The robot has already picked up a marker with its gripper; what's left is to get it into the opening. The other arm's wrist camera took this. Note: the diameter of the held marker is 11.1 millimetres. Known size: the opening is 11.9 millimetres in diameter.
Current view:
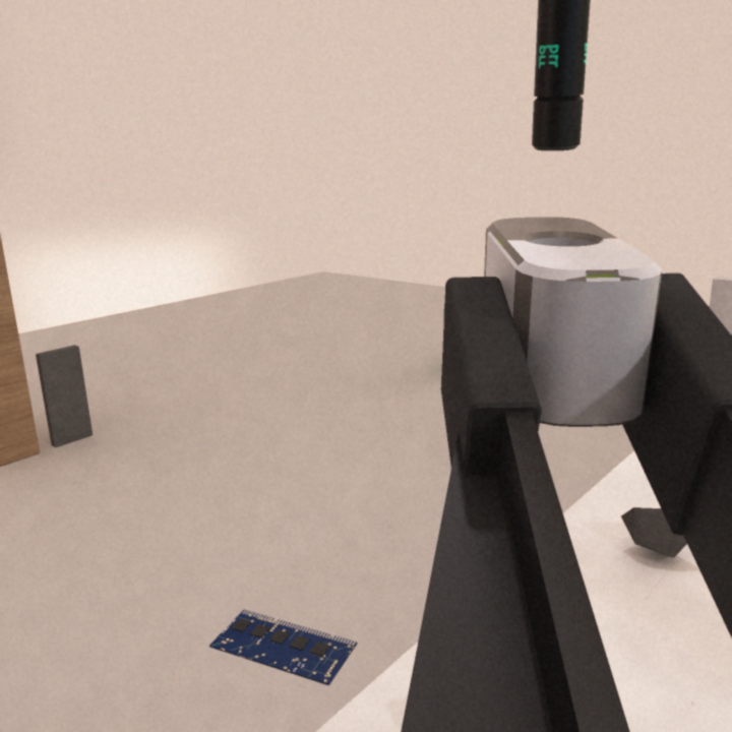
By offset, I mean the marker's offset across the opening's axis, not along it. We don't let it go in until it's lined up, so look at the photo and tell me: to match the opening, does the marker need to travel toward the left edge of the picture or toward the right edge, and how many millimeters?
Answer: Toward the right edge, 2.7 mm

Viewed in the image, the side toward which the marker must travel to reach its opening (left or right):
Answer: Right

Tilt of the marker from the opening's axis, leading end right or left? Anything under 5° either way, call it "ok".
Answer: ok

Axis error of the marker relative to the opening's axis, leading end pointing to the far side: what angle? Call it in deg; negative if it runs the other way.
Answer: +2

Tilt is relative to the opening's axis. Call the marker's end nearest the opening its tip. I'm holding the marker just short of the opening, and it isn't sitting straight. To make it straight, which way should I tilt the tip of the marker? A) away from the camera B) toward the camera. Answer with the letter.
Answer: B

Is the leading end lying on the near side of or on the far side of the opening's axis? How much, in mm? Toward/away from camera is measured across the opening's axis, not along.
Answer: far side, 50.1 mm

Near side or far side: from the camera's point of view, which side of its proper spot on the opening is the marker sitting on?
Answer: Far side

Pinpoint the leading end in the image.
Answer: (555, 148)

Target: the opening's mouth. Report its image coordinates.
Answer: (562, 238)

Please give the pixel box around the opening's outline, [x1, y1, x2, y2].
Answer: [527, 232, 597, 245]

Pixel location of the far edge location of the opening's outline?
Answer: (562, 232)

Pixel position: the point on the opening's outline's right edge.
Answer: (597, 239)

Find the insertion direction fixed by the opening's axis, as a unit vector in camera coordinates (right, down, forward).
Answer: [0.02, 0.93, 0.37]

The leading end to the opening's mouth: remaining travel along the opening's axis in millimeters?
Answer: 11.5 mm

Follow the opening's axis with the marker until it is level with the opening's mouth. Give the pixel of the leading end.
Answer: (551, 198)

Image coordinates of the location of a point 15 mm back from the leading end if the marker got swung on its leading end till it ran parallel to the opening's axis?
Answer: (560, 80)

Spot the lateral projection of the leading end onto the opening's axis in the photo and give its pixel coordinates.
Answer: (567, 170)

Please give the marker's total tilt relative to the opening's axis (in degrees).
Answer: 3°
